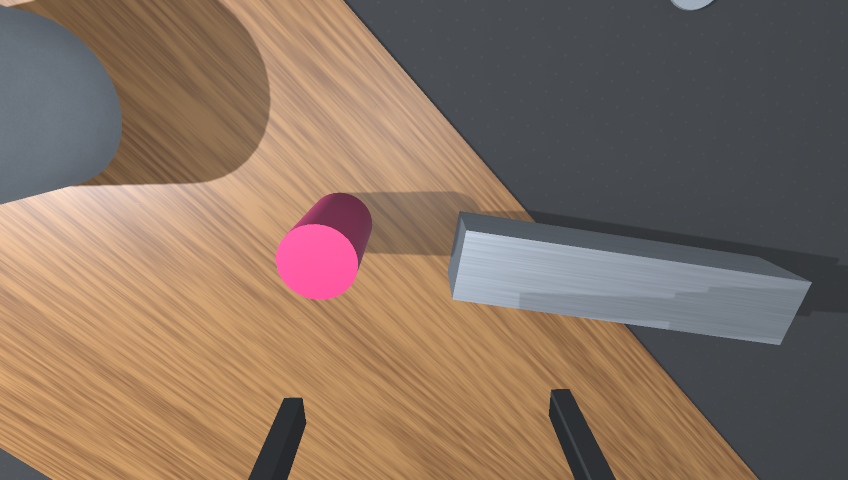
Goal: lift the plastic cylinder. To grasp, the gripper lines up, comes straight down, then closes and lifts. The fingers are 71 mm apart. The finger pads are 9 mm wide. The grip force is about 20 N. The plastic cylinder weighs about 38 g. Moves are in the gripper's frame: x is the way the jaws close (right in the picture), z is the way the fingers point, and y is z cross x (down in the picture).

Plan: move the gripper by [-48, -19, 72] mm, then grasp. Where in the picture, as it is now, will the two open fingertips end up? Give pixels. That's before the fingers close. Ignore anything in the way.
[231, 260] and [393, 255]

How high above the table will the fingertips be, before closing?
33 mm

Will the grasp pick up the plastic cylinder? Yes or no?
Yes

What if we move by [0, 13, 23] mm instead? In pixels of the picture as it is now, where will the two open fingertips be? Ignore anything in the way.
[326, 391] and [527, 385]

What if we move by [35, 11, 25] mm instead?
[424, 381] and [624, 375]
